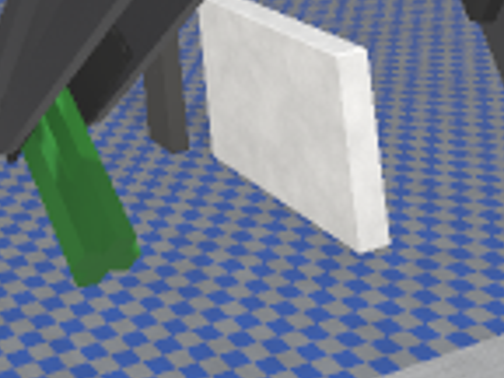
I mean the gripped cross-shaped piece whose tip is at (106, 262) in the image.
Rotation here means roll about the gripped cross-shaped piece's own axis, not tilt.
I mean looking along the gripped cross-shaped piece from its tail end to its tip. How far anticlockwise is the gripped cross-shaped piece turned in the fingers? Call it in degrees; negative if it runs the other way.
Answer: 16
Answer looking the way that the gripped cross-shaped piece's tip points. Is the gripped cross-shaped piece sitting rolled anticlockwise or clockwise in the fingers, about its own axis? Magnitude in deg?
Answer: 16° anticlockwise
